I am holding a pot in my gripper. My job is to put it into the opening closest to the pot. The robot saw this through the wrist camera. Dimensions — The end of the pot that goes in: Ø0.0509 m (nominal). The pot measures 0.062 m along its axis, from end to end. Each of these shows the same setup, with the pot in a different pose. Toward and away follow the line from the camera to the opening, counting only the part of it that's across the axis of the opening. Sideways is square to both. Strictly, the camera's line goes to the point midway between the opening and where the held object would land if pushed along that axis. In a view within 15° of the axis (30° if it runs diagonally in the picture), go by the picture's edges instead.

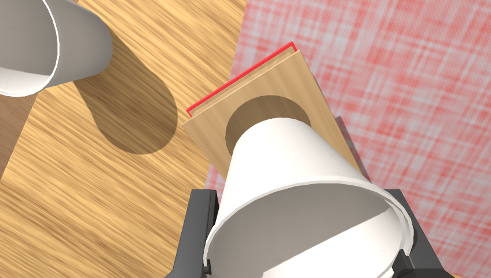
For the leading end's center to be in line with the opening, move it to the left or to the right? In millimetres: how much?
2.5 mm left
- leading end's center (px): (277, 159)
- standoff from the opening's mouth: 19.4 mm

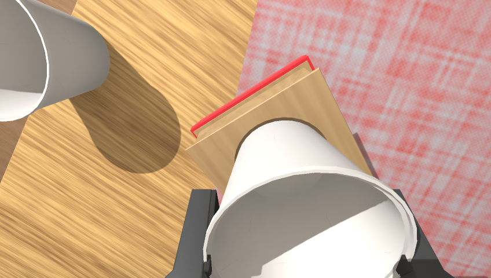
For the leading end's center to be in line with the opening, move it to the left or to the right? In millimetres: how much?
0.0 mm
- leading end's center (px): (282, 162)
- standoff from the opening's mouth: 0.1 mm

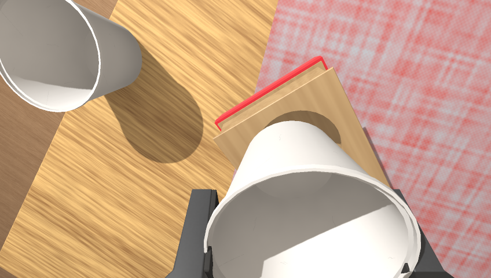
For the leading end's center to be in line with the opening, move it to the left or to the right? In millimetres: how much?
6.8 mm right
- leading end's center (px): (289, 163)
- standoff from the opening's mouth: 18.4 mm

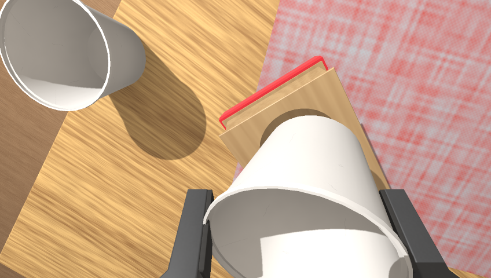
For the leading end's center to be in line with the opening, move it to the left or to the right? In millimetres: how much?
3.7 mm left
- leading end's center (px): (311, 156)
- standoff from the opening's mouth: 28.0 mm

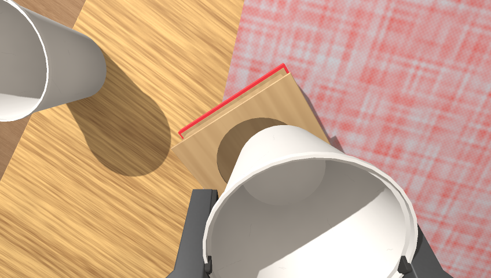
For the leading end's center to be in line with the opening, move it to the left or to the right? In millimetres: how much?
10.9 mm left
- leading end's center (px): (281, 167)
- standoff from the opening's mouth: 9.9 mm

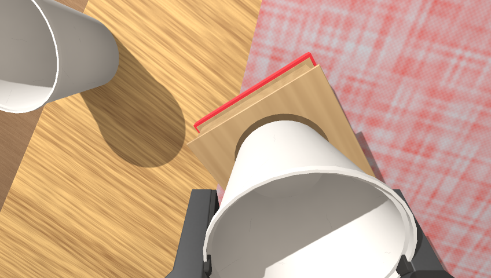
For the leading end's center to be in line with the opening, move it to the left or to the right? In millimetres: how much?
0.3 mm right
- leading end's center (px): (282, 162)
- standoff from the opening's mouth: 1.4 mm

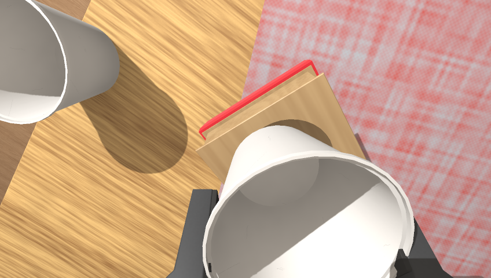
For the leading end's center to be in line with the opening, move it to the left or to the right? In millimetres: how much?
7.6 mm right
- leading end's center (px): (276, 168)
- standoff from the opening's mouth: 6.7 mm
